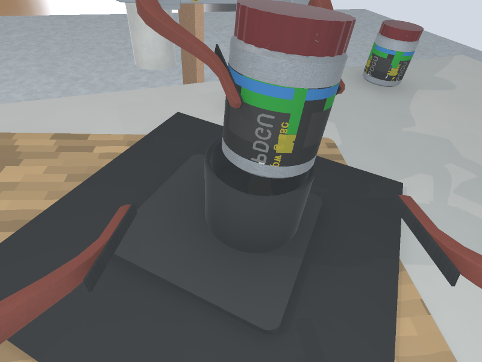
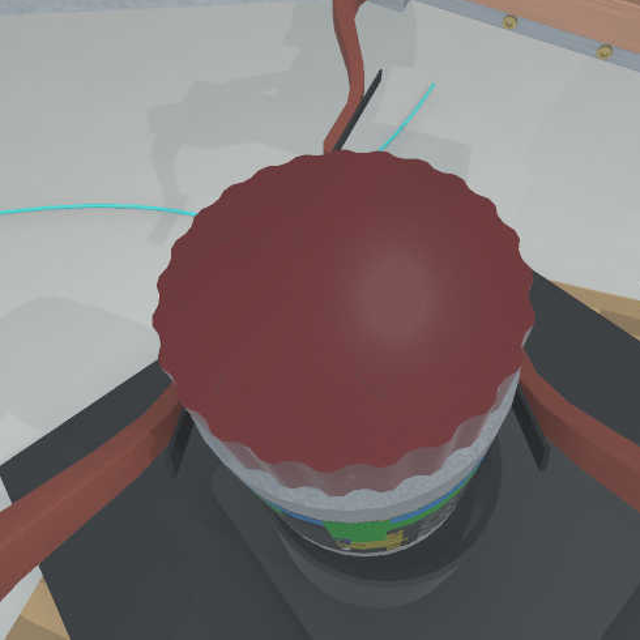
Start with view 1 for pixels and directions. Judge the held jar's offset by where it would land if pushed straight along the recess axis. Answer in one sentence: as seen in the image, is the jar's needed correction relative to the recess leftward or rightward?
Its needed correction is leftward.
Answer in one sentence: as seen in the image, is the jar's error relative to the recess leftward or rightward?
Its error is rightward.
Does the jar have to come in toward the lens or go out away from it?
in
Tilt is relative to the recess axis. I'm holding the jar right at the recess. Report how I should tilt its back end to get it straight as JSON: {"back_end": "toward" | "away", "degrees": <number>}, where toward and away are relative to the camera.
{"back_end": "toward", "degrees": 5}
